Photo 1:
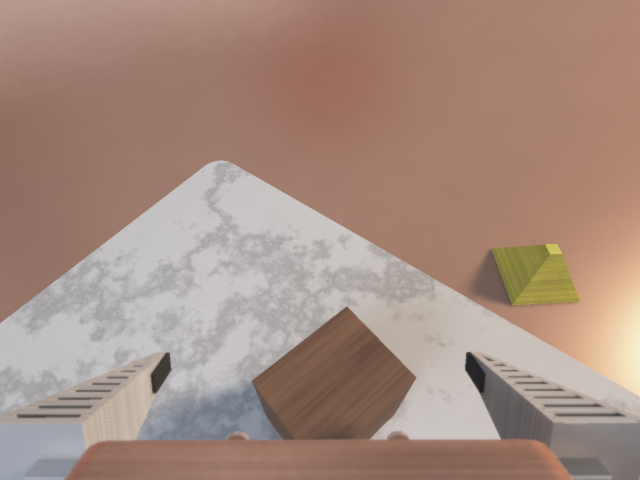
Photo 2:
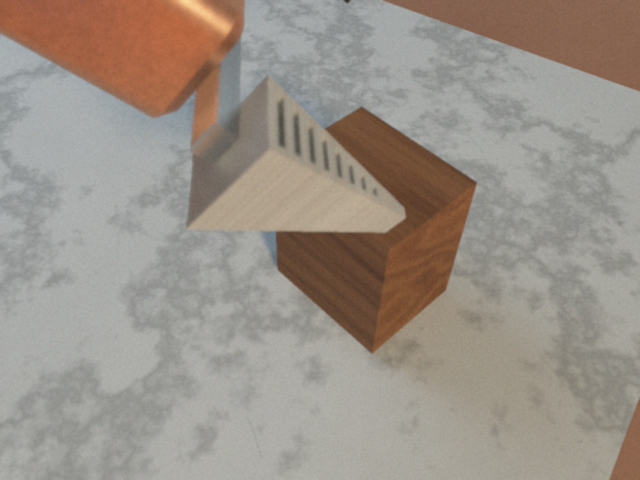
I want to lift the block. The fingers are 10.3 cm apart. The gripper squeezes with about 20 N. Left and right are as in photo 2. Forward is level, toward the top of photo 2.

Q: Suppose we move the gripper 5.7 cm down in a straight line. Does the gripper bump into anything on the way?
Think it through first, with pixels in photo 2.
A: Path of the gripper's tip: (370, 86) to (357, 213)
Height above the table: 8.9 cm to 3.2 cm
Nothing is in the way.
Answer: No.
